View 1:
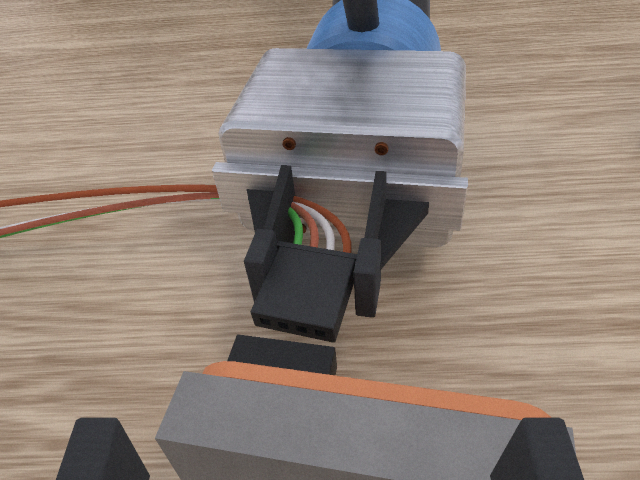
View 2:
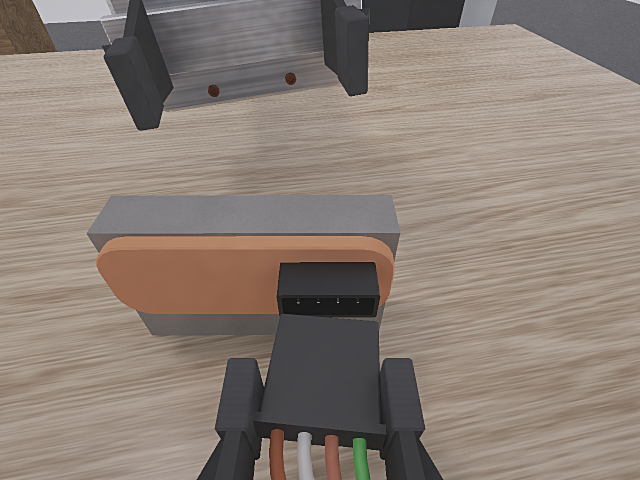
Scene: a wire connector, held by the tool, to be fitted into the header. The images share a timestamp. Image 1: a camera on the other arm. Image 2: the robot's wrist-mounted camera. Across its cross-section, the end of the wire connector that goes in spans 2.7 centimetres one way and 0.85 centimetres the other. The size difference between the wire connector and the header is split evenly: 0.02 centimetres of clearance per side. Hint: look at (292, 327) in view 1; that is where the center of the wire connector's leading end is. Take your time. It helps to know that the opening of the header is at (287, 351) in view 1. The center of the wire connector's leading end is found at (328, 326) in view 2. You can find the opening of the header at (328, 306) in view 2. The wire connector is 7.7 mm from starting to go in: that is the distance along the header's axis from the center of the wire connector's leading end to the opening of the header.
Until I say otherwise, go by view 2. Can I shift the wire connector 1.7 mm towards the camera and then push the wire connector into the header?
Not yet. That move goes the wrong way. Tilt the wire connector's tail end 5° right and 5° away from the camera, pivoting on its leading end. Move the wire connector 1.7 mm away from the camera. Then guide it straight in.
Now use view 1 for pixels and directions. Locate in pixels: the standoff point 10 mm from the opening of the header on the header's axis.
(294, 324)
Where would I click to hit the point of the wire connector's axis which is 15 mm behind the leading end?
(307, 288)
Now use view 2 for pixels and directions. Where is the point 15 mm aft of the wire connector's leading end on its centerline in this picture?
(323, 376)
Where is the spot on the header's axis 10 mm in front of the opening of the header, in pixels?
(328, 336)
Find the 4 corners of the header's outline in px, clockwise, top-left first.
(281, 297), (375, 297), (372, 314), (283, 315)
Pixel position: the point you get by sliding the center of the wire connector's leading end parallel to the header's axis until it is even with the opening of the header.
(328, 303)
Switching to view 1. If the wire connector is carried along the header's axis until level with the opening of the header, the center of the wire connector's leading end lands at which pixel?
(286, 348)
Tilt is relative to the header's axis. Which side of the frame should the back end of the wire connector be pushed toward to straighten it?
Left
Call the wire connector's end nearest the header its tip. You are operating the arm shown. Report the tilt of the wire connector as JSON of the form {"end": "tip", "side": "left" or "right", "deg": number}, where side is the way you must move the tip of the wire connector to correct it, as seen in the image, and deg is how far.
{"end": "tip", "side": "right", "deg": 4}
